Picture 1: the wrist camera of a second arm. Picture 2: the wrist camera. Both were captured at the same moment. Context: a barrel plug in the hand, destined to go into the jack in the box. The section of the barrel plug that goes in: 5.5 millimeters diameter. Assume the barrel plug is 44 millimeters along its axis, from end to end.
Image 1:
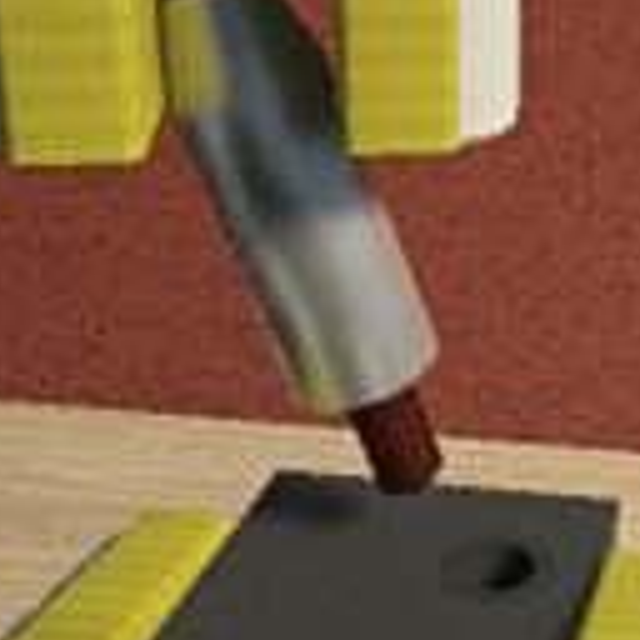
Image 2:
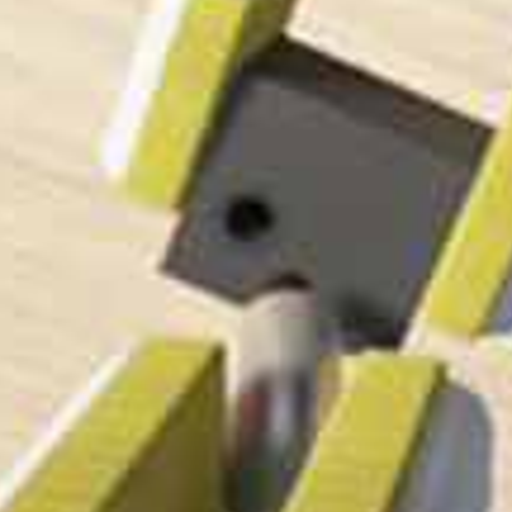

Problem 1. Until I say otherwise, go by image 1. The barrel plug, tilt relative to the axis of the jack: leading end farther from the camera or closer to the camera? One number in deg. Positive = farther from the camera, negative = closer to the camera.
0.4
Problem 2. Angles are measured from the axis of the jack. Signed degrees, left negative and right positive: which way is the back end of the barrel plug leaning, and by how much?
-17.8°
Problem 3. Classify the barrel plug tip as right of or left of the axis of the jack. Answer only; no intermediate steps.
Left
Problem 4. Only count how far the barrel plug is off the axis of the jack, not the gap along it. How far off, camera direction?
5.2 mm too far from the camera.
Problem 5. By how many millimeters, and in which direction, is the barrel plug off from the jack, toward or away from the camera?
5.2 mm away from the camera
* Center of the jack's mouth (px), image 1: (497, 568)
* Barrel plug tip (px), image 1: (414, 480)
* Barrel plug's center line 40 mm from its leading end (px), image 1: (226, 27)
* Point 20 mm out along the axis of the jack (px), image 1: (499, 346)
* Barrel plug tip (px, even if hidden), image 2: (286, 290)
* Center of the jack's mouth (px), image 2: (249, 220)
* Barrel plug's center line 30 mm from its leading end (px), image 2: (288, 444)
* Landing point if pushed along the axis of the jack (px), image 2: (300, 269)
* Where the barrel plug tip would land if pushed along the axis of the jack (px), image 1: (415, 535)
